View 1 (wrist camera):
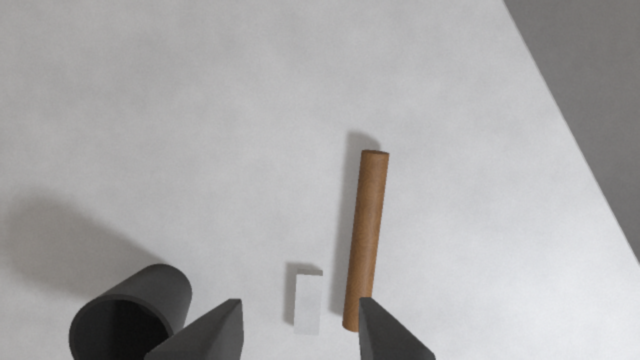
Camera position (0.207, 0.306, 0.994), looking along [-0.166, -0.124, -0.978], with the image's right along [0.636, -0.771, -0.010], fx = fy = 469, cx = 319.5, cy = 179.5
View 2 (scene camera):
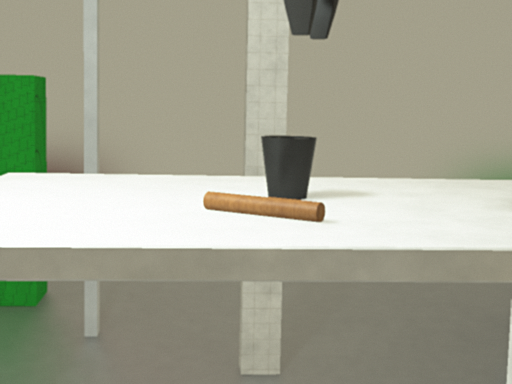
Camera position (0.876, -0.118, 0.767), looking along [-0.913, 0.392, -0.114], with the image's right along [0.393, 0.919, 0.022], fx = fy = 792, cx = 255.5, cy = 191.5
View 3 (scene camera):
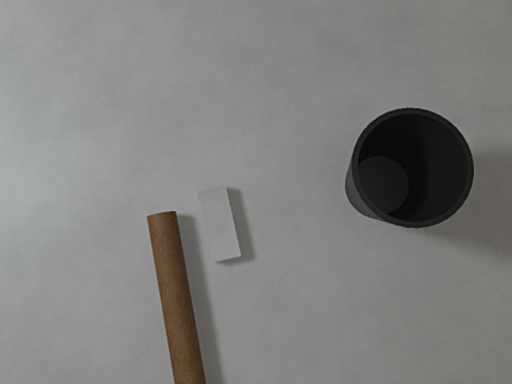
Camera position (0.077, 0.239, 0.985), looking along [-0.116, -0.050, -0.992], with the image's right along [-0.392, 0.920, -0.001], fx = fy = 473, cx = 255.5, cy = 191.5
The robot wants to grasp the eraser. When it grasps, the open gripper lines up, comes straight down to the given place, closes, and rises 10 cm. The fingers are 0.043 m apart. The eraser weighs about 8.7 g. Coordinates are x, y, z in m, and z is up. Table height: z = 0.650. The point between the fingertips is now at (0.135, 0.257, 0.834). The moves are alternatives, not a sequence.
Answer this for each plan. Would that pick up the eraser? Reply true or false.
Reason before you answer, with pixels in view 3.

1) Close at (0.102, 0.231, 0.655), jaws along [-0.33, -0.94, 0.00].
Open fingertips: (207, 259) and (253, 302)
Their height above the table: 0.005 m
Way in: a finger hits the eraser at (213, 251).
Answer: false

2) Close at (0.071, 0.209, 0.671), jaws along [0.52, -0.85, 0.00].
Open fingertips: (186, 230) and (250, 220)
Their height above the table: 0.021 m
Way in: clear.
Between the pads: nothing. They close 0.010 m short of it.
Answer: false

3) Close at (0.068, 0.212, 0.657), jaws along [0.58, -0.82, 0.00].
Open fingertips: (194, 231) and (254, 218)
Their height above the table: 0.007 m
Way in: clear.
The fingers overlap it by 0.004 m from their tips.
Width at the pads: 0.019 m
Once gripped, the pads press on it head-on.
Weight: about 8.7 g
Center of mass: (219, 223), 0.002 m horizontally from the middle of where it's gripped
The pads can hold that.
Answer: true

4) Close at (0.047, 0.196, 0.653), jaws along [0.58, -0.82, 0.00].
Open fingertips: (186, 195) and (246, 182)
Their height above the table: 0.003 m
Way in: clear.
The fingers overlap it by 0.008 m from their tips.
Width at the pads: 0.019 m
Once gripped, the pads press on it head-on.
Weight: about 8.7 g
Center of mass: (219, 223), 0.022 m horizontally from the middle of where it's gripped
The pads can hold that.
Answer: true

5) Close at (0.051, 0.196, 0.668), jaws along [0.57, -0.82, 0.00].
Open fingertips: (181, 197) and (243, 185)
Their height above the table: 0.018 m
Way in: clear.
Between the pads: nothing. They close 0.007 m short of it.
Answer: false
